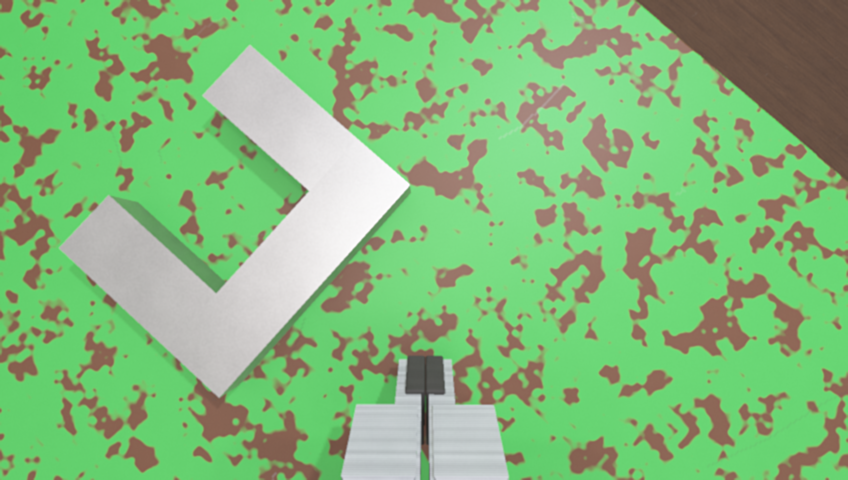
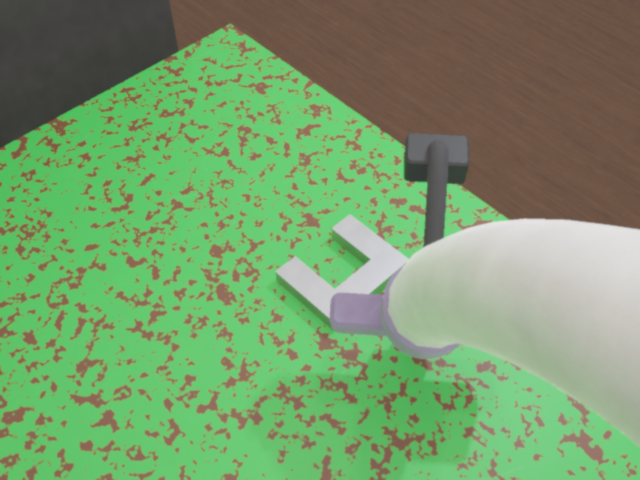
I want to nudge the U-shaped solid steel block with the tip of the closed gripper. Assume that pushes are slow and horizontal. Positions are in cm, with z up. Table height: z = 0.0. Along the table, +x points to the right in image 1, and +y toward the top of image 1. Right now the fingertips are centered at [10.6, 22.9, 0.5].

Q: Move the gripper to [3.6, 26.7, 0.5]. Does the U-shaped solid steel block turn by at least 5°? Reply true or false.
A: true

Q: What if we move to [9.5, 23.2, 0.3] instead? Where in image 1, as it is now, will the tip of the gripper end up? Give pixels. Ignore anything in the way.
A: [392, 371]
